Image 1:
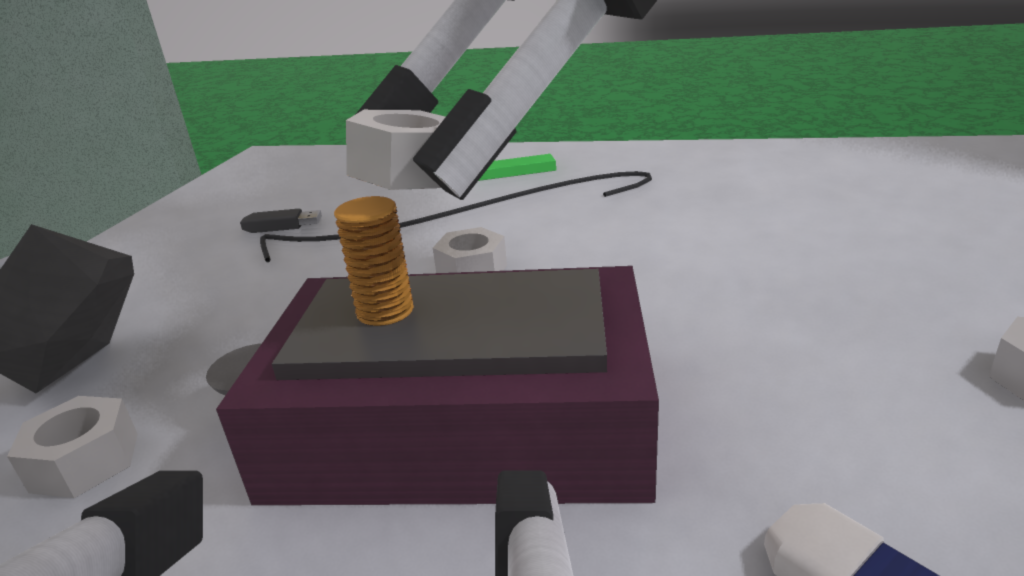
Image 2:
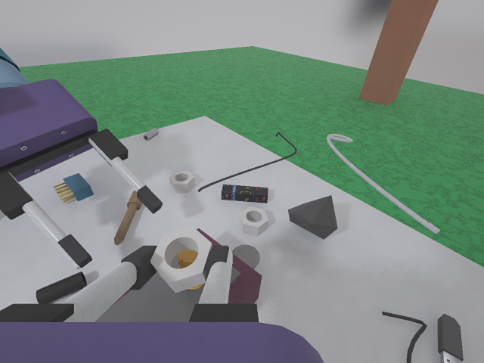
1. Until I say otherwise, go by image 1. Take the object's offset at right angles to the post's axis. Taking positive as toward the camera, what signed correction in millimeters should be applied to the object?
+6.8 mm
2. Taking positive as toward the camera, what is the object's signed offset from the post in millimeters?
-6.8 mm
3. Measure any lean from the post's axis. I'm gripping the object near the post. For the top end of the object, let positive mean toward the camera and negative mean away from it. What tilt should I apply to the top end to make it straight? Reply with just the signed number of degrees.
2
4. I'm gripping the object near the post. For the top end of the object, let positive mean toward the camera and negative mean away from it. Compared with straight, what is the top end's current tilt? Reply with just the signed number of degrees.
-2
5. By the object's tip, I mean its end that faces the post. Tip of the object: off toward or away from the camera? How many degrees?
Toward, 2°
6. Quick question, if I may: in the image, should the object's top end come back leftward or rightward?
It should come back 11° leftward.
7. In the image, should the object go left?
Yes
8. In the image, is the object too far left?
No
